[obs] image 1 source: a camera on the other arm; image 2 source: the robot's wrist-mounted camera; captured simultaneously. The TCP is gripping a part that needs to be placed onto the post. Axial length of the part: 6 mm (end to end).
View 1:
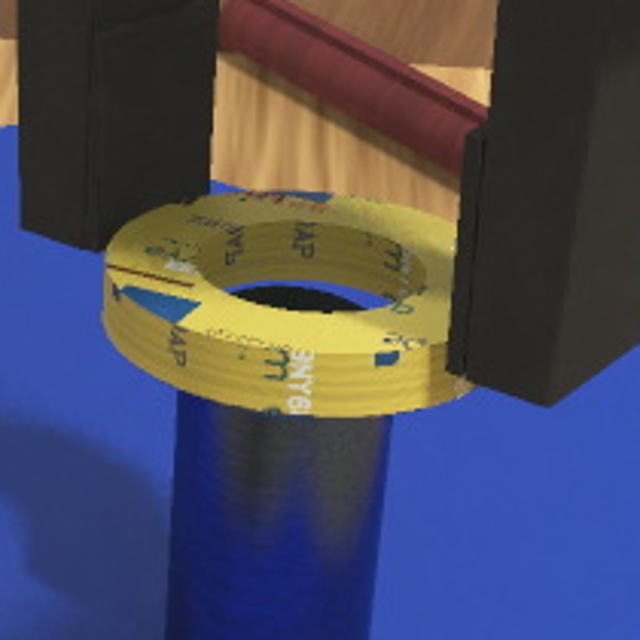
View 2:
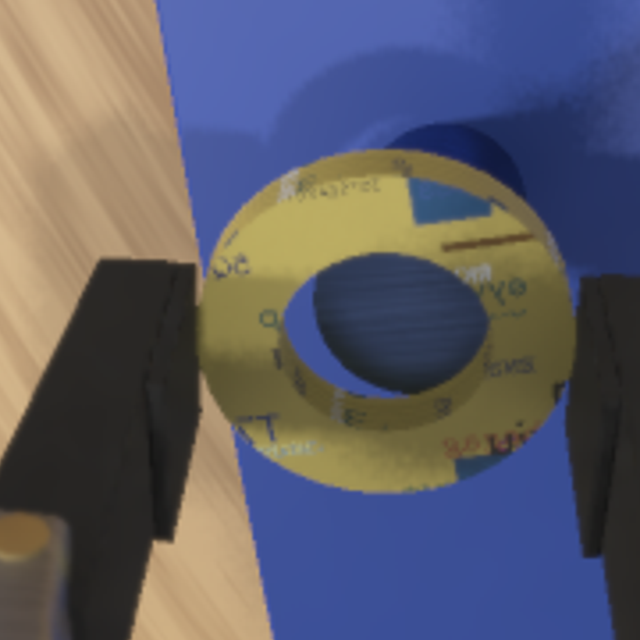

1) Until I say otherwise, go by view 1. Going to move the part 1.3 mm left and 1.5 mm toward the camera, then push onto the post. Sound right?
No. That move goes the wrong way. Swing the part's tail end 12° toward the camera, pivoting on its leading end. Shift the part 1.3 mm left and 1.5 mm away from the camera. Then slide it straight on.
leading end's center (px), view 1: x=305, y=325
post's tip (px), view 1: x=289, y=350
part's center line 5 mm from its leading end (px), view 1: x=309, y=274
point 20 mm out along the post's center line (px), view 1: x=303, y=166
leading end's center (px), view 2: x=386, y=313
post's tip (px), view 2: x=410, y=305
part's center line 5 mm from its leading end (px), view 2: x=385, y=340
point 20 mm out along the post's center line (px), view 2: x=382, y=385
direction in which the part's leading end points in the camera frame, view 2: [0.06, -0.34, 0.94]
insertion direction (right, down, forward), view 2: [0.18, -0.17, 0.97]
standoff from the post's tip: 4.0 mm
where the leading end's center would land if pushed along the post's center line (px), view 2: x=392, y=298
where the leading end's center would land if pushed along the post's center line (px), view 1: x=302, y=361
